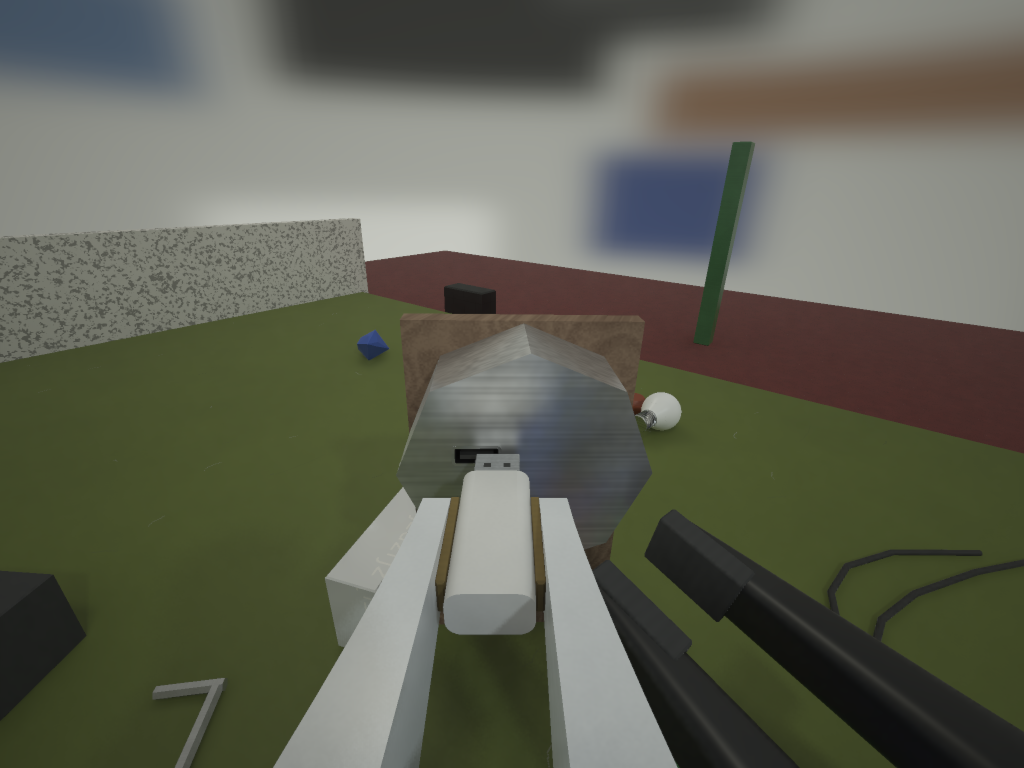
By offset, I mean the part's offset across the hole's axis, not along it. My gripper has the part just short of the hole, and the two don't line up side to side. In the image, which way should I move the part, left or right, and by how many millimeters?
Left, 6 mm

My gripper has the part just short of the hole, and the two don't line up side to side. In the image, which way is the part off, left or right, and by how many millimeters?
Right, 6 mm

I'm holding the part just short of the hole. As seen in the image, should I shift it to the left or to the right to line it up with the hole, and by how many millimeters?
To the left, 6 mm

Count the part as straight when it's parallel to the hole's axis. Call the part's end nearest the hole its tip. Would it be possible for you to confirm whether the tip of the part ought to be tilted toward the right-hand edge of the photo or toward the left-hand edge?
It ought to be tilted toward the left-hand edge.

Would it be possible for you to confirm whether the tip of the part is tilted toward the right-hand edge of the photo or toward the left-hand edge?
It is tilted toward the right-hand edge.

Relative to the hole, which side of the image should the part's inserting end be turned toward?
Left
